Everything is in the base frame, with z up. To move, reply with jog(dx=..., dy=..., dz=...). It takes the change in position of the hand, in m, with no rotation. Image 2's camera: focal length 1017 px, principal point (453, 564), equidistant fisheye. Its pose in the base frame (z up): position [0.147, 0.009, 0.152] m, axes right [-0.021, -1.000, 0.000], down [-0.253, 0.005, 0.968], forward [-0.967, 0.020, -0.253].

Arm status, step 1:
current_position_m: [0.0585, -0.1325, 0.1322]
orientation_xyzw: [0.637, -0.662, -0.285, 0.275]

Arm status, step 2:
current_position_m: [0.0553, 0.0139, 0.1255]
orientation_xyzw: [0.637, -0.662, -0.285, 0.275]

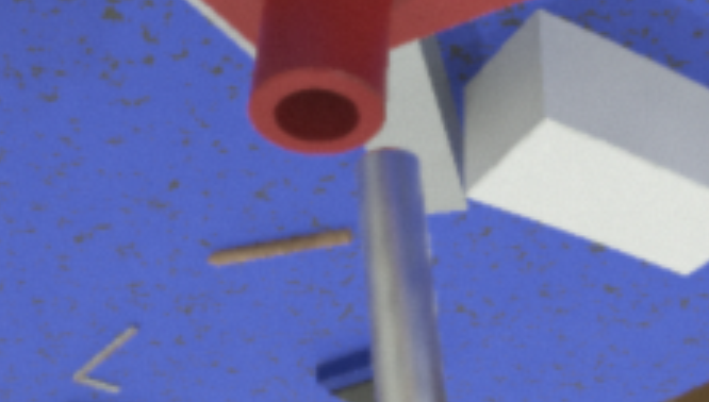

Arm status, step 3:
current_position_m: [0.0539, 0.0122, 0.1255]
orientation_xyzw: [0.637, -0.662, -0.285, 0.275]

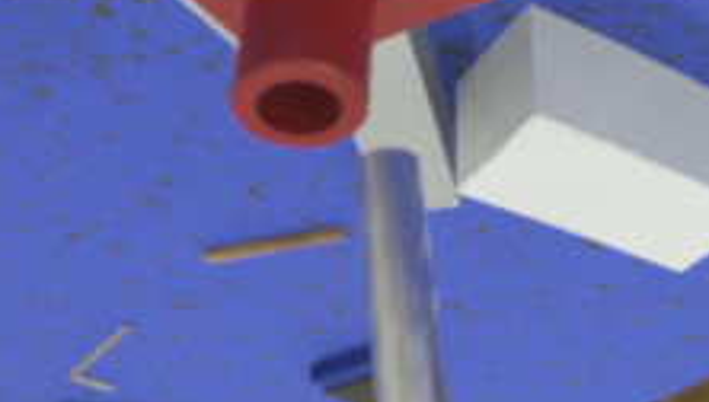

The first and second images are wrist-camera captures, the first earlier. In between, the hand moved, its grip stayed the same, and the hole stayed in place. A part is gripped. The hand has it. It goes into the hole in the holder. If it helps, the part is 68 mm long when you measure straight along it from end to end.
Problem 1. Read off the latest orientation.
[0.637, -0.662, -0.285, 0.275]

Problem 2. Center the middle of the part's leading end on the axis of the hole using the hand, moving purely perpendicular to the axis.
jog(dx=0.0033, dy=0.0090, dz=0.0000)

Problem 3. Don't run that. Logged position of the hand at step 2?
[0.0553, 0.0139, 0.1255]
